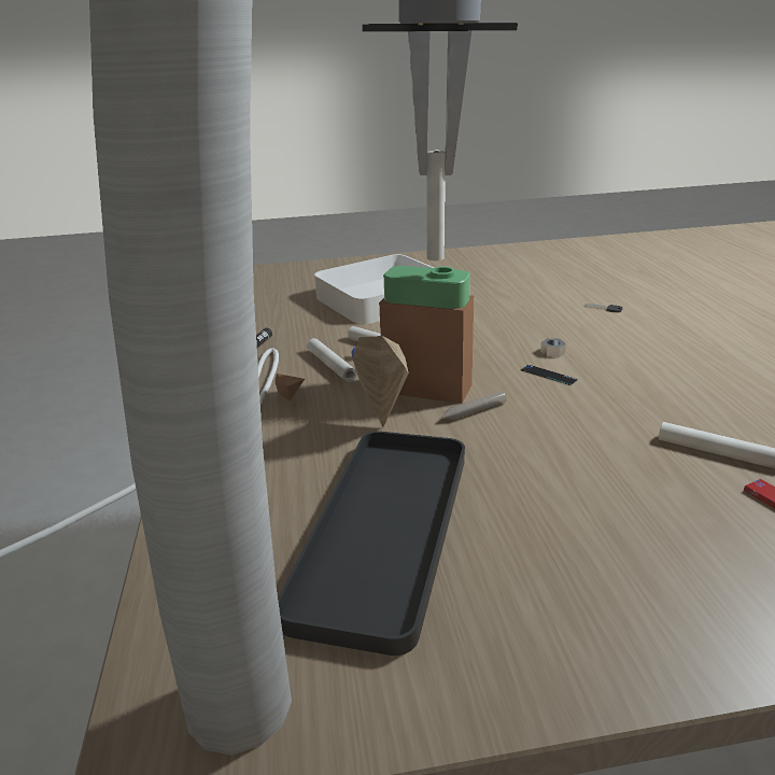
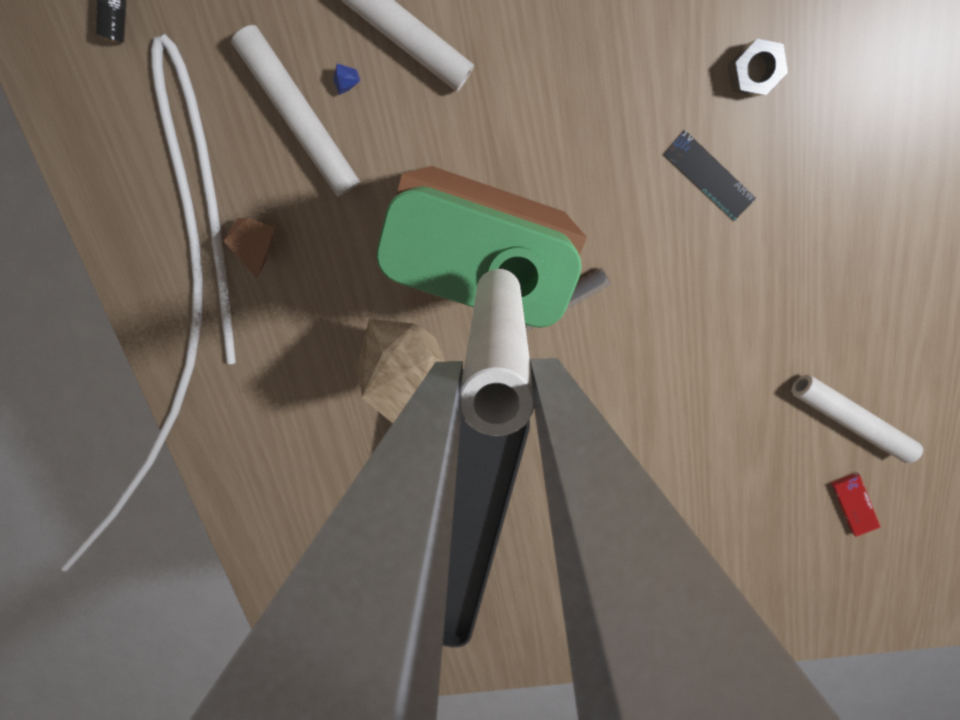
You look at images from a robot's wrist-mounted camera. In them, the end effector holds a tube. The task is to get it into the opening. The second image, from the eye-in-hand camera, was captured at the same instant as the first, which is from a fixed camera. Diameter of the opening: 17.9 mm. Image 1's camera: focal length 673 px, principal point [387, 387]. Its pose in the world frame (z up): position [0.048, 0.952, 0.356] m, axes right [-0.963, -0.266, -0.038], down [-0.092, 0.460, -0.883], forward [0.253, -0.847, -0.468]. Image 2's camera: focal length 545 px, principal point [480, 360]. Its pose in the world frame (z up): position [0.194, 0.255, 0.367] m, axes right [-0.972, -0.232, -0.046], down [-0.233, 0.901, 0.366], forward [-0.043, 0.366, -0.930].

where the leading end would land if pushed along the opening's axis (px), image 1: [435, 271]
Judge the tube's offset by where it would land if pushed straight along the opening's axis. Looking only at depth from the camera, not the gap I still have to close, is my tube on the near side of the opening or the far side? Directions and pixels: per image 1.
It's on the near side.
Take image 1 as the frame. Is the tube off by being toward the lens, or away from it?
Toward the lens, 2.6 mm.
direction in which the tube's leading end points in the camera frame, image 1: [0.03, 0.88, 0.47]
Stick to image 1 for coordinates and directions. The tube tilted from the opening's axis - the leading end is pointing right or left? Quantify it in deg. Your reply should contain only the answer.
left, 1°
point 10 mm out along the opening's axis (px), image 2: [517, 283]
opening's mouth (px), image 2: [517, 277]
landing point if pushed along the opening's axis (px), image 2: [498, 282]
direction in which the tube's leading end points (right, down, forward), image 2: [0.04, -0.37, 0.93]
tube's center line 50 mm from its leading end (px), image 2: [497, 330]
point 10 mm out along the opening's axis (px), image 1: [443, 260]
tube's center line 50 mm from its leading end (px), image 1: [435, 207]
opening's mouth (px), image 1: [443, 270]
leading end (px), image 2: [498, 290]
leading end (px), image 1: [435, 258]
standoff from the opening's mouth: 13.5 mm
